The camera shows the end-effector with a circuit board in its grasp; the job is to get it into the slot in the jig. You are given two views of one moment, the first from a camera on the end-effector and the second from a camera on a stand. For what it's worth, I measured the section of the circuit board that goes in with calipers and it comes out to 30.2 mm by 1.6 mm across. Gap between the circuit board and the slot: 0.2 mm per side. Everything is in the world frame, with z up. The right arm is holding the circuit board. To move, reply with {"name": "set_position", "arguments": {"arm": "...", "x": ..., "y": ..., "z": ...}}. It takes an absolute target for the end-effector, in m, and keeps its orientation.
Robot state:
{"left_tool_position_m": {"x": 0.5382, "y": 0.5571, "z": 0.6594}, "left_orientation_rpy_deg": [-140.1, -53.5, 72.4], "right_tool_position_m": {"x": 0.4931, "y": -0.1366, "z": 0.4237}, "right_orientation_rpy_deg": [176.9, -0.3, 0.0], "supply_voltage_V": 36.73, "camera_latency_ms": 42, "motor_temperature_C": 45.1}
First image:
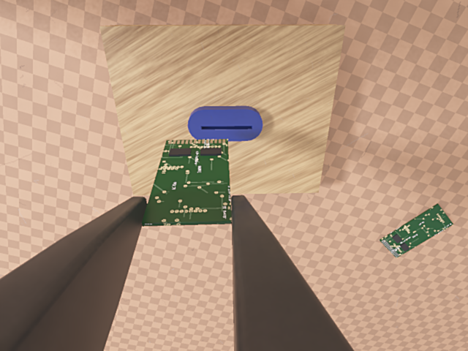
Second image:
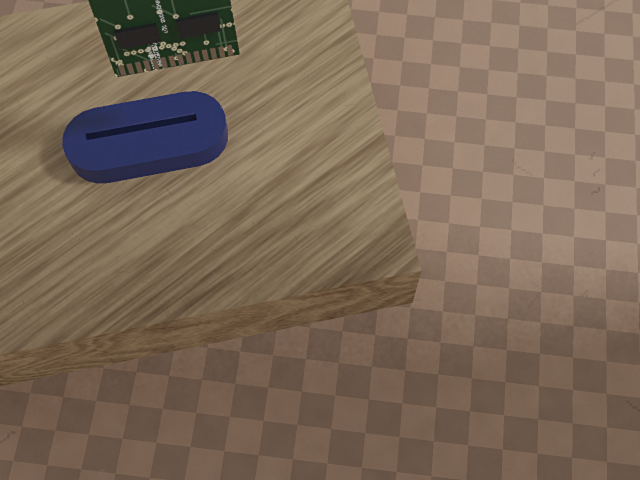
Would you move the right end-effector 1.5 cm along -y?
{"name": "set_position", "arguments": {"arm": "right", "x": 0.4931, "y": -0.1516, "z": 0.4237}}
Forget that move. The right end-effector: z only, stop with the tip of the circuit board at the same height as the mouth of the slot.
{"name": "set_position", "arguments": {"arm": "right", "x": 0.4931, "y": -0.1366, "z": 0.3907}}
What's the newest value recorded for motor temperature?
45.1 C
